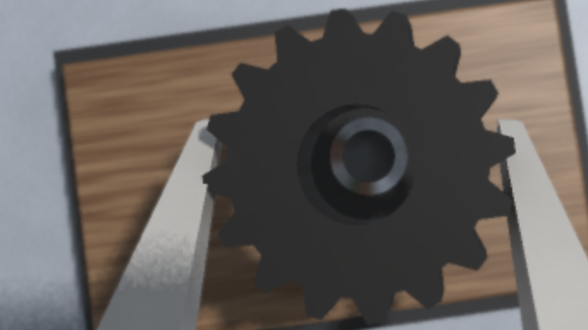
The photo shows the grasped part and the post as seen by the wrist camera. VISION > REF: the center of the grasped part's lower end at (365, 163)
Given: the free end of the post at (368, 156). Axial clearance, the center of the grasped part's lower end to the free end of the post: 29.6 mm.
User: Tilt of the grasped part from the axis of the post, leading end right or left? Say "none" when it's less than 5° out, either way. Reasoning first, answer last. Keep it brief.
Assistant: Leading end at (365, 163)
10 mm back along its center line: (356, 164)
If it were straight, that would be at (366, 164)
The difference has a component of 9.9 px left
At about 8.35 px/mm, that's 9.9 / 8.35 = 1.2 mm
Its tail end leans asin(1.2 / 10) = 7° that way, so its leading end points right
Answer: right
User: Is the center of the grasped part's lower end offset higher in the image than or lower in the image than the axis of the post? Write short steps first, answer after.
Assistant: Leading end at (365, 163), post at (368, 156)
Gap along the axis ≈ 29.6 mm
Pushed straight on, it lands at (364, 163)
Its miss has a component of 6.8 px down in the image
Scale that way ≈ 6.31 px/mm
Offset = 6.8 / 6.31 = 1.1 mm
Answer: lower
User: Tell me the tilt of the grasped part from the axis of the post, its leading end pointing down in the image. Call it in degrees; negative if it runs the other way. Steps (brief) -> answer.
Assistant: Leading end at (365, 163)
10 mm back along its center line: (356, 164)
If it were straight, that would be at (366, 164)
The difference has a component of 0.2 px down in the image
At about 8.38 px/mm, that's 0.2 / 8.38 = 0.0 mm
Its tail end leans asin(0.0 / 10) = 0° that way
Answer: 0
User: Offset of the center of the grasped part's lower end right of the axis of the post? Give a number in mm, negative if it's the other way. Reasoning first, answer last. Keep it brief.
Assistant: Leading end at (365, 163), post at (368, 156)
Gap along the axis ≈ 29.6 mm
Pushed straight on, it lands at (364, 163)
Its miss has a component of 4.0 px left
Scale that way ≈ 6.29 px/mm
Offset = 4.0 / 6.29 = 0.6 mm
Answer: -0.6
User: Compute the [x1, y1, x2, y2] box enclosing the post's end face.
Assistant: [342, 129, 395, 182]
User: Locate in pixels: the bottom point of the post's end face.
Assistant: (368, 182)
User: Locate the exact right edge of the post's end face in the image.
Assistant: (395, 156)
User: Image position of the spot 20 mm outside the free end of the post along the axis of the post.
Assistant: (370, 155)
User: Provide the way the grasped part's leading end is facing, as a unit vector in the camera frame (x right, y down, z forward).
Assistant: [0.12, 0.07, 0.99]
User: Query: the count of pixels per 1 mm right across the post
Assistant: 6.3
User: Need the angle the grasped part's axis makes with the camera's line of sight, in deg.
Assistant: 6
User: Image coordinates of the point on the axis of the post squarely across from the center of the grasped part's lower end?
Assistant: (370, 155)
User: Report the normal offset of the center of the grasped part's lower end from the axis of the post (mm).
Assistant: 1.3
